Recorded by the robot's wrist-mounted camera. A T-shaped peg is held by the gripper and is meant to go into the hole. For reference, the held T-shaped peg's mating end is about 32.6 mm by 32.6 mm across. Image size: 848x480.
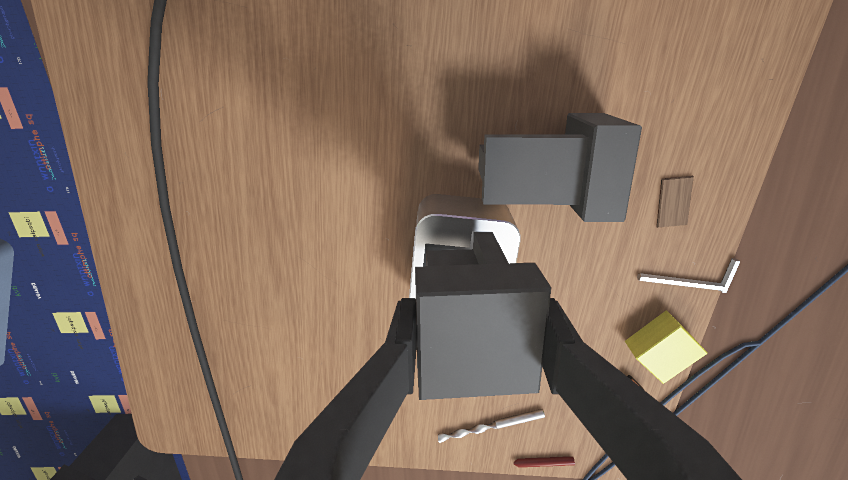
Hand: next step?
Tilt the T-shaped peg's rear end 5 degrees left, pivoting on its tip. Twist it 6 degrees clockwise, as seen from its rear end. Move the T-shaped peg 1.0 mm left and 4.7 mm farther from the camera. Then slide it straight in.
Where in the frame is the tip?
(458, 262)
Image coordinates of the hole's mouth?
(456, 260)
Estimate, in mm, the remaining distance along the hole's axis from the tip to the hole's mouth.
12.2 mm
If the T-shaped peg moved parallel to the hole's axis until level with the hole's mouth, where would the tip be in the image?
(457, 252)
